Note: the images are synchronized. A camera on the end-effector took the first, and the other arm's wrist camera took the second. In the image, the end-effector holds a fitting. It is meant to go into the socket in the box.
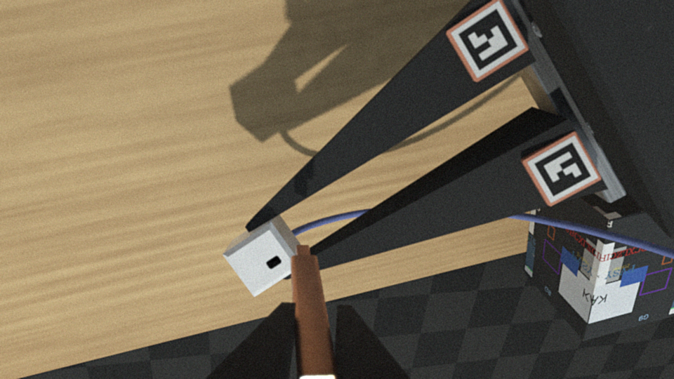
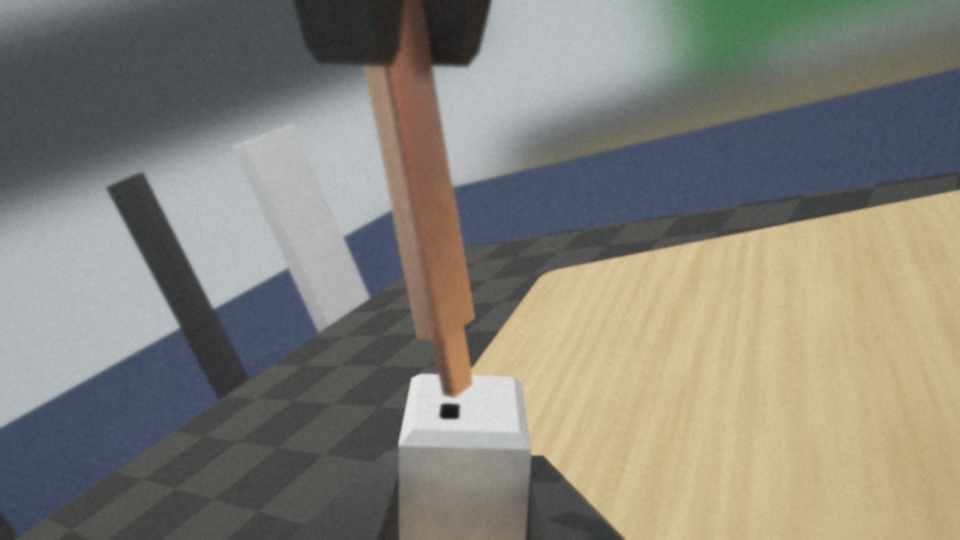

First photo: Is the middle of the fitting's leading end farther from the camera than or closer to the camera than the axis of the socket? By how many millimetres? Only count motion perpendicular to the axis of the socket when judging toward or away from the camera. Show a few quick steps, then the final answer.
The first photo: tip at x=302, y=247, socket at x=273, y=262
The second photo: tip at x=457, y=389, socket at x=449, y=411
Let g be the gap along the axis, d the offset away from the first photo's camera, and s the offset to the right in the first photo
s ≈ 8.1 mm
In the first photo it looks -7.2 mm out along the axis: 0.35 g + 0.94 d - 0.07 s = -7.2
In the second photo it looks 2.8 mm out along the axis: 0.86 g + 0.39 d - 0.32 s = 2.8
Solving: g = 11.4 mm, d = -11.3 mm
Answer: closer, 11.3 mm

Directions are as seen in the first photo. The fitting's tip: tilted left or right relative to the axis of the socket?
left

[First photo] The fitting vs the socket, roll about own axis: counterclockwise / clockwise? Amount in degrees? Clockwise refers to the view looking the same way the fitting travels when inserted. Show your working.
Across its tip, its midline runs from x=295, y=247 to x=308, y=248
Matched to the socket, that would run from x=297, y=251 to x=307, y=244
So it's rolled about 37° clockwise
Answer: clockwise, 37 degrees

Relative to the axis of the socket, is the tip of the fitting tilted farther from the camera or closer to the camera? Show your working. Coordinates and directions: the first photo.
If it were straight, the fitting would be seen about 18° from end-on
It's seen about 26° from end-on
Its rear end leans 26 - 18 = 8° farther from the camera, so its tip points closer to the camera
Answer: closer

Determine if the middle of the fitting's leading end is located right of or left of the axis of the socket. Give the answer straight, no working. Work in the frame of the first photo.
right

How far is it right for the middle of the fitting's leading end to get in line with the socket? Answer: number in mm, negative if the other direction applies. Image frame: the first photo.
-8.1
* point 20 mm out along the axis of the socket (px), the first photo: x=266, y=283
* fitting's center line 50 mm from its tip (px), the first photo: x=314, y=346
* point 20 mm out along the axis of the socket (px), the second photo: x=452, y=291
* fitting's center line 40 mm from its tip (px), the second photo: x=400, y=76
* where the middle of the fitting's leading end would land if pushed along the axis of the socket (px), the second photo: x=455, y=463
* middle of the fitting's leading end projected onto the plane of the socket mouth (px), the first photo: x=304, y=238

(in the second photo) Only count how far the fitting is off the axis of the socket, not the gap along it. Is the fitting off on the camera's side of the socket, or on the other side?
the camera's side

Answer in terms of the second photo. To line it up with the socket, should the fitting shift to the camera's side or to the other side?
the other side
